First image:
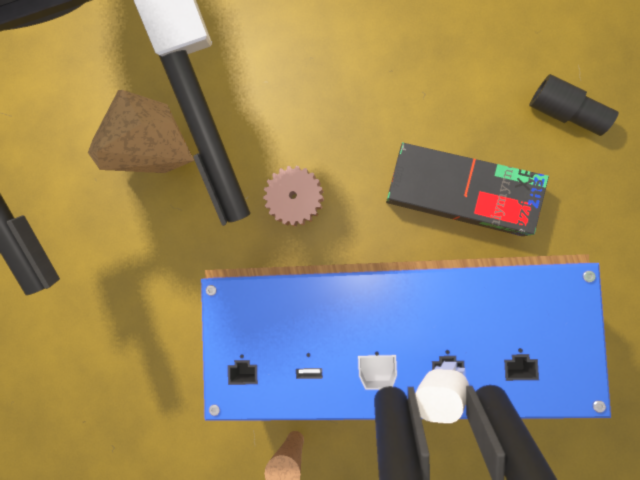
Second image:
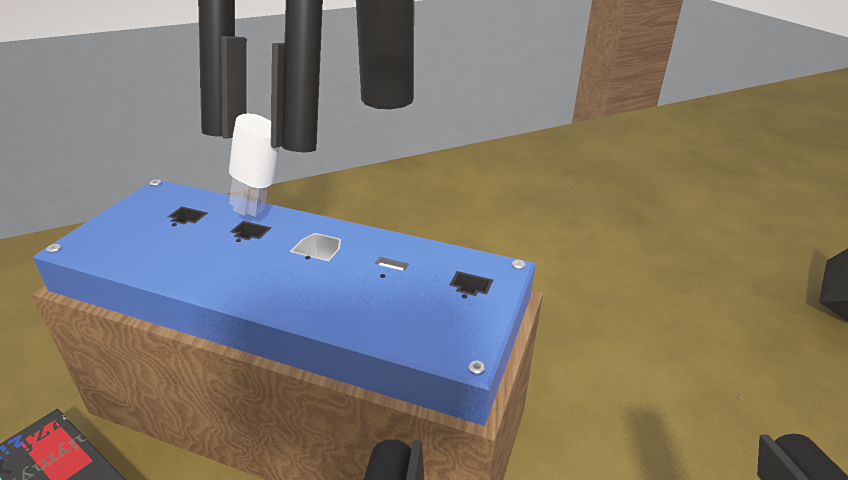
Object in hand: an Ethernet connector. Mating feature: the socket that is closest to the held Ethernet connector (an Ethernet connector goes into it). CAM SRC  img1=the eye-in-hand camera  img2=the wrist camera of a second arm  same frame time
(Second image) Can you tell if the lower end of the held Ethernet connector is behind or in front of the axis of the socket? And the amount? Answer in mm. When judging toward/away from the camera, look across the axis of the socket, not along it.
1.8 mm in front
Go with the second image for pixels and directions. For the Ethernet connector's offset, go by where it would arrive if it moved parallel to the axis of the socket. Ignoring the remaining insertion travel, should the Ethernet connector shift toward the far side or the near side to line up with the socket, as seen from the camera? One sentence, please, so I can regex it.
It should shift toward the far side.
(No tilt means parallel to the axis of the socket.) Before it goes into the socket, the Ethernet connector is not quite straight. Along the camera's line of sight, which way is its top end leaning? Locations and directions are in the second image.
Toward the camera
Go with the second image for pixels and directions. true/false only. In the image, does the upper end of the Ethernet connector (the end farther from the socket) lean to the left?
false
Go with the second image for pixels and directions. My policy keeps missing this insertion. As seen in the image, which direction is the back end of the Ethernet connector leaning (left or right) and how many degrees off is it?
Right, 14 degrees
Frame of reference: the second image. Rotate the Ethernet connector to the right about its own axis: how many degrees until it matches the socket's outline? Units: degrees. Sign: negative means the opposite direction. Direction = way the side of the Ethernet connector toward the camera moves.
0
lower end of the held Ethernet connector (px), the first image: (451, 375)
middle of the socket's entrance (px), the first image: (448, 371)
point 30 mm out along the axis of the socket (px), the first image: (464, 391)
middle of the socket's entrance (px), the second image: (250, 229)
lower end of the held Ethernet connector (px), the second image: (246, 206)
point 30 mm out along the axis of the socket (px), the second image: (238, 163)
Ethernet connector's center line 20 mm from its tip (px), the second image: (252, 165)
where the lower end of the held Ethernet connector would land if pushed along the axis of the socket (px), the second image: (251, 232)
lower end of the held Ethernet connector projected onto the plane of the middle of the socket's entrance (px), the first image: (445, 368)
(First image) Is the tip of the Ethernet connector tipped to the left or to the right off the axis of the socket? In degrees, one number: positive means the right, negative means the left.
18
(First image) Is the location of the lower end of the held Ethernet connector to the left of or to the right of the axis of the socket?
left
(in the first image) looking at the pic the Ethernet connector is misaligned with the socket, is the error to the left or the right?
to the left
